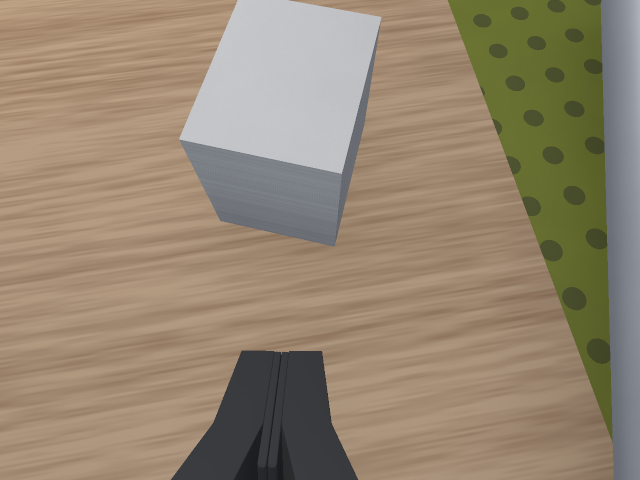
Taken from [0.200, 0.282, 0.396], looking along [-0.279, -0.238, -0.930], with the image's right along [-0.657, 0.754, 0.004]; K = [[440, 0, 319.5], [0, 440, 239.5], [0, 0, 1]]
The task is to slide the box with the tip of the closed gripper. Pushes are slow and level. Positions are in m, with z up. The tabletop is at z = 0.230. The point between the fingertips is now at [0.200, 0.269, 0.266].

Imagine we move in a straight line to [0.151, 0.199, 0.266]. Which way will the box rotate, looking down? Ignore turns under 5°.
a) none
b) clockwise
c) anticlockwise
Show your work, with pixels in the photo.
The push goes from [282, 380] to [231, 132].
In the photo, it goes mostly up.
The center of mass is at [292, 130]. Projected to the push's height, it's at [290, 118].
The push's line passes left of the center of mass.
Pushing up, left of the center of mass, turns it clockwise.
Answer: b

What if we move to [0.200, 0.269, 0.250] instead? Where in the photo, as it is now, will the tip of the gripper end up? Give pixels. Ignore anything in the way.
[286, 384]
